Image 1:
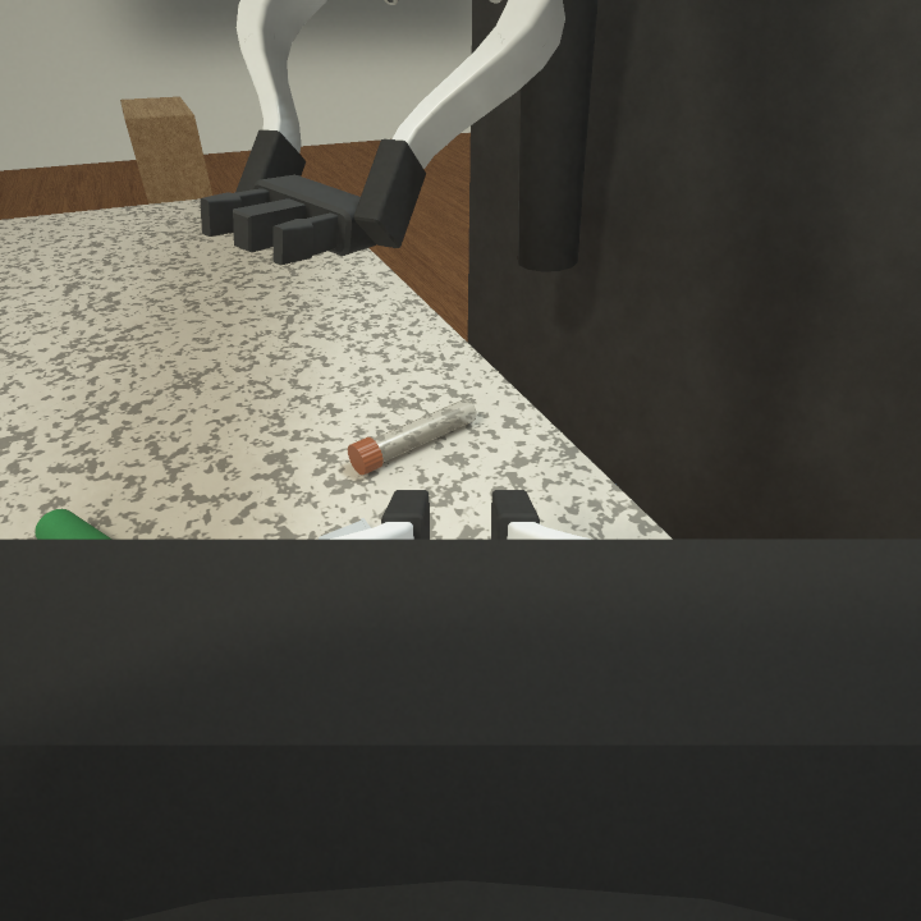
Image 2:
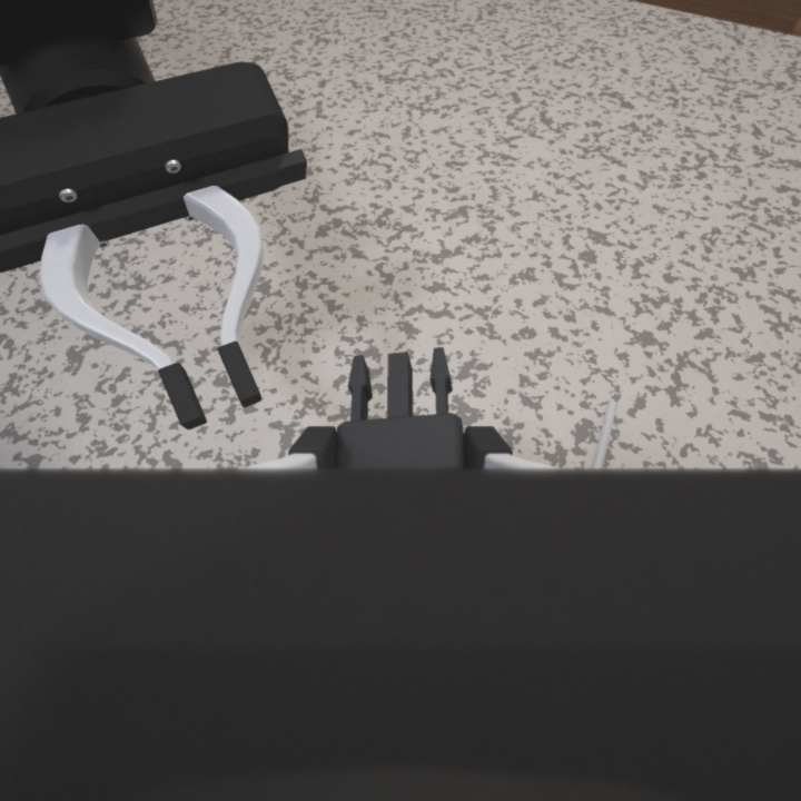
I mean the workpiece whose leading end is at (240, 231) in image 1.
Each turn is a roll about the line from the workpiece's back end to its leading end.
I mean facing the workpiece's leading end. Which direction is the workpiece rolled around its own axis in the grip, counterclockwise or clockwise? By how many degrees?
clockwise, 10 deg

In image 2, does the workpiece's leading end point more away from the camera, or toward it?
away
